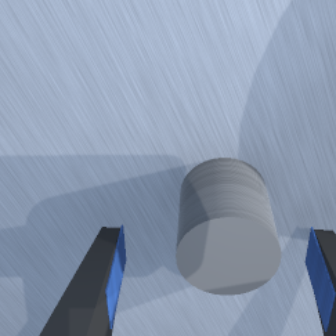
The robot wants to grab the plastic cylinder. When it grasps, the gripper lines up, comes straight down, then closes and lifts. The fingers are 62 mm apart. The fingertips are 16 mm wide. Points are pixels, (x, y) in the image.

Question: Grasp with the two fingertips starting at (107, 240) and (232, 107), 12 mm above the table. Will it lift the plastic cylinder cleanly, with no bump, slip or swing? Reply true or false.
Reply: false
